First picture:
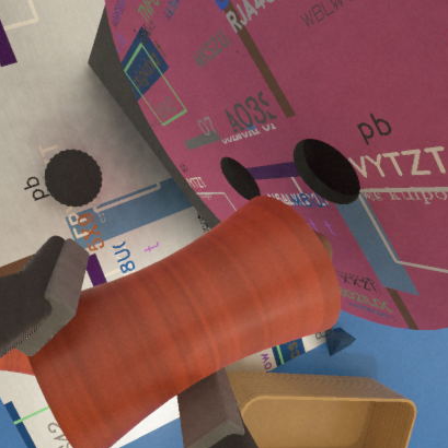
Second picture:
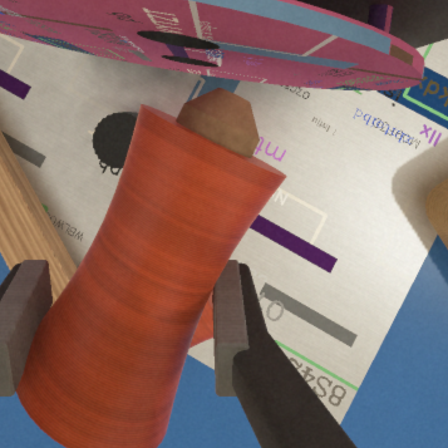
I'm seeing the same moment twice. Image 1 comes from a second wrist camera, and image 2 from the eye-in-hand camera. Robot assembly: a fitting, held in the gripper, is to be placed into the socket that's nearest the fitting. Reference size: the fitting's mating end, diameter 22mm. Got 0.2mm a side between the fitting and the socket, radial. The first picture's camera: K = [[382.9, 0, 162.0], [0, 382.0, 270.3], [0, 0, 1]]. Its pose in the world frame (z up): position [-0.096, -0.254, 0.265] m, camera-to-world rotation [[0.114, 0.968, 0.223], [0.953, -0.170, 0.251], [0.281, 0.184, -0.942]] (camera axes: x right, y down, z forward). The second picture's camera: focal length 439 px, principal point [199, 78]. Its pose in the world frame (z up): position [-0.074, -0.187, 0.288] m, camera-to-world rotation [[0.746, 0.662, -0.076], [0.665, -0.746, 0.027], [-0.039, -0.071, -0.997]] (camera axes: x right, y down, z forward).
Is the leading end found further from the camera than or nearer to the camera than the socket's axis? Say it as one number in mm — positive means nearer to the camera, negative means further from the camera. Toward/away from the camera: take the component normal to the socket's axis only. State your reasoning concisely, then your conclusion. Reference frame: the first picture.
The first picture: leading end at [320, 246], socket at [324, 172]
The second picture: leading end at [234, 95], socket at [178, 40]
Let g be the gap along the axis, d the offset away from the first picture's camera, and s the offset downward in the first picture
s ≈ 14.4 mm
In the first picture it looks 14.2 mm out along the axis: 0.86 g + 0.52 d - 0.04 s = 14.2
In the second picture it looks 17.0 mm across the axis (right is positive): 0.57 d + 0.82 s = 17.0
Solving: g = 11.7 mm, d = 9.1 mm
Final answer: -9.1
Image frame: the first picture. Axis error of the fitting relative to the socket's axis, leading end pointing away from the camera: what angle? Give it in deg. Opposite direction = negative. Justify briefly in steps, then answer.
If it were straight, the fitting would be seen about 66° from end-on
It's seen about 57° from end-on
Its back end leans 66 - 57 = 9° nearer to the camera, so its leading end points further from the camera
Final answer: 9
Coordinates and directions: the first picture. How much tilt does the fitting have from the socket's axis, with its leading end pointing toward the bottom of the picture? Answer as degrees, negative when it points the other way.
14
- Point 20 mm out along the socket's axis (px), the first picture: [272, 219]
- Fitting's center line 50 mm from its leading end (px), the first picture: [169, 323]
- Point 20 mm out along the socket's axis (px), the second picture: [165, 115]
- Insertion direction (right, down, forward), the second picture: [0.17, -0.98, 0.06]
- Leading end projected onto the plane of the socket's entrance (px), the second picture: [241, 51]
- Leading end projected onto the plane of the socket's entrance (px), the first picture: [349, 220]
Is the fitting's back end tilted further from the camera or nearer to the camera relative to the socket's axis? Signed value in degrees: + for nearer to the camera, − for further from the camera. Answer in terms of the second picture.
0
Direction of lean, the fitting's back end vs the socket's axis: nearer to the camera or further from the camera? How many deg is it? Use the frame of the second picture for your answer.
0°
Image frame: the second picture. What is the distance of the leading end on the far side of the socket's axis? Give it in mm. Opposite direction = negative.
0.4
